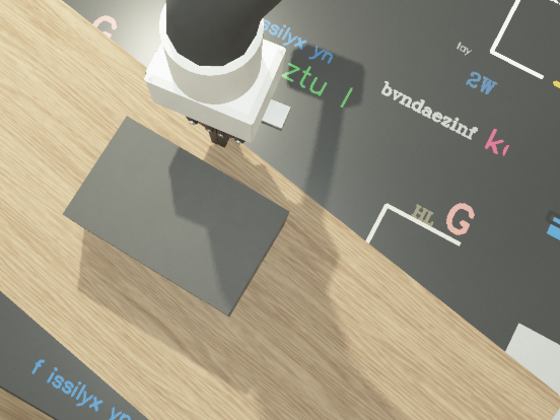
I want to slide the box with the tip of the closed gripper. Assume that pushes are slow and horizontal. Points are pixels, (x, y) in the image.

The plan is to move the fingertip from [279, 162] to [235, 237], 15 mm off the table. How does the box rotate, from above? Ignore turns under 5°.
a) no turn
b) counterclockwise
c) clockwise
c
